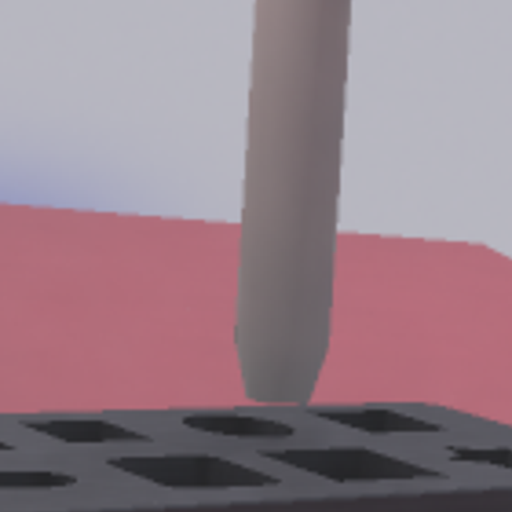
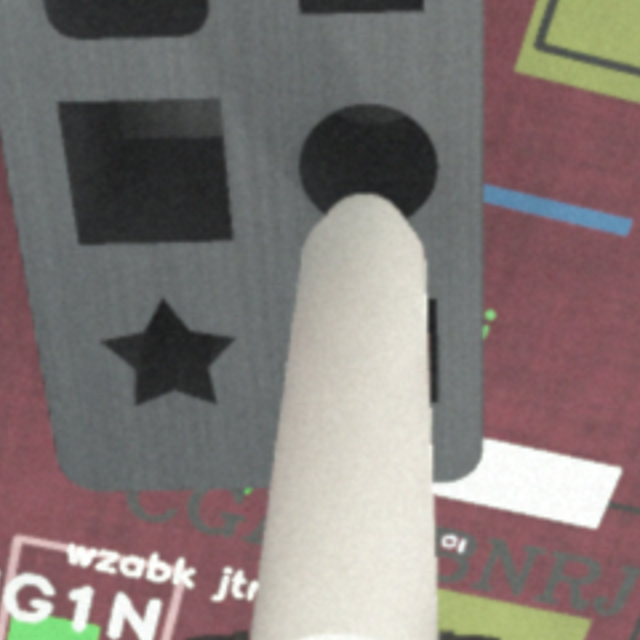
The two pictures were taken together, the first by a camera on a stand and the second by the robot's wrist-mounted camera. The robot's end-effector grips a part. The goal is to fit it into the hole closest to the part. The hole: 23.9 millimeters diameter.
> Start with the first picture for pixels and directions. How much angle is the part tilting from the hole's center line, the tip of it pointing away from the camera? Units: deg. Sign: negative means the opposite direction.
1

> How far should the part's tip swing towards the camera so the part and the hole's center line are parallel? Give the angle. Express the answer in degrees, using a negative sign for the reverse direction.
1

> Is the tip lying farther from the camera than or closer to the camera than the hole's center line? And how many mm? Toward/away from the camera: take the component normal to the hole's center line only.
Farther, 5 mm

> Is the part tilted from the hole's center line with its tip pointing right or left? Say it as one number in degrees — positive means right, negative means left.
2
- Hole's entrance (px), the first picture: (238, 425)
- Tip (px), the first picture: (278, 398)
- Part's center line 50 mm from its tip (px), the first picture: (293, 162)
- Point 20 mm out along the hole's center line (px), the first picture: (247, 330)
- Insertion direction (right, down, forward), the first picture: [-0.09, 0.99, 0.05]
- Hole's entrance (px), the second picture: (368, 167)
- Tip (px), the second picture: (364, 230)
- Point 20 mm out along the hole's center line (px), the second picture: (366, 223)
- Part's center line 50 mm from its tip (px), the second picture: (356, 390)
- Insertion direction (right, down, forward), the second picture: [0.00, -0.47, 0.88]
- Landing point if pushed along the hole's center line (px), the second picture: (365, 214)
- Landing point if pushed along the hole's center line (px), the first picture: (275, 425)
